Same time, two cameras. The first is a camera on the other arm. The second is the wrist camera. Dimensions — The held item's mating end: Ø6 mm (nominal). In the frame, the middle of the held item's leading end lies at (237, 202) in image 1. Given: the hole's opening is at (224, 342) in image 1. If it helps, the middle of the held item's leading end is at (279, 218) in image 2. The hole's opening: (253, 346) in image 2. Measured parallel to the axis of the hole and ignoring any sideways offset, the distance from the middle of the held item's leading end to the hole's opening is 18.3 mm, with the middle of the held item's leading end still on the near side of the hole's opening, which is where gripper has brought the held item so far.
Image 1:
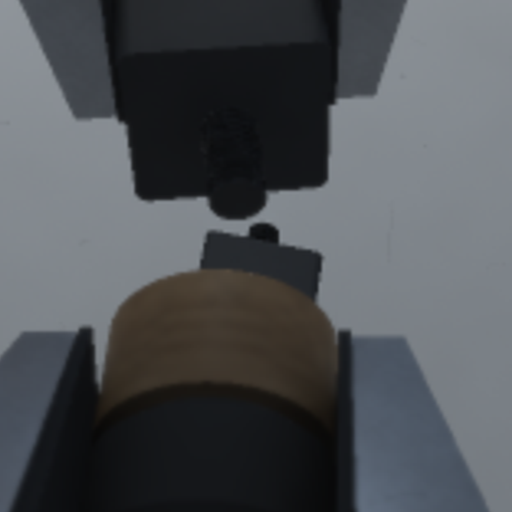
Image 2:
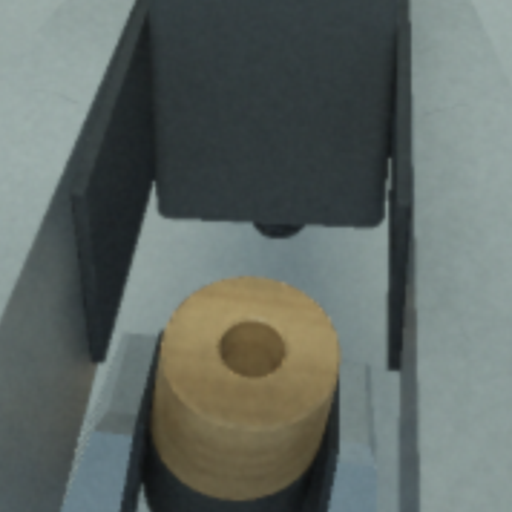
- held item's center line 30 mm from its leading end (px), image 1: (216, 7)
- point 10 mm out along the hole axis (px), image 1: (231, 257)
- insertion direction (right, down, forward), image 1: [0.01, 0.73, -0.68]
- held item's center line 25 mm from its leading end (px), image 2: (282, 26)
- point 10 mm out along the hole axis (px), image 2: (266, 281)
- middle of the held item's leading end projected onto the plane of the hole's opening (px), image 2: (254, 338)
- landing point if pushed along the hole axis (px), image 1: (225, 348)
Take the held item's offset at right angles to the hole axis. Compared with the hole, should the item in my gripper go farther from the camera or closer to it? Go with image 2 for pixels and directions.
It should go closer to the camera.
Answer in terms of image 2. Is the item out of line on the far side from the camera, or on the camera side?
On the far side from the camera, 0.9 mm.
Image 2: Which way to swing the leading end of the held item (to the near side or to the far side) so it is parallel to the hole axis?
near side
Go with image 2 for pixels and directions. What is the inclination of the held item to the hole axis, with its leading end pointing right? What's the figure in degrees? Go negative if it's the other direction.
+8
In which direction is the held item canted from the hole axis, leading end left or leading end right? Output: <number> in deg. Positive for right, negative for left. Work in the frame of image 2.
+8
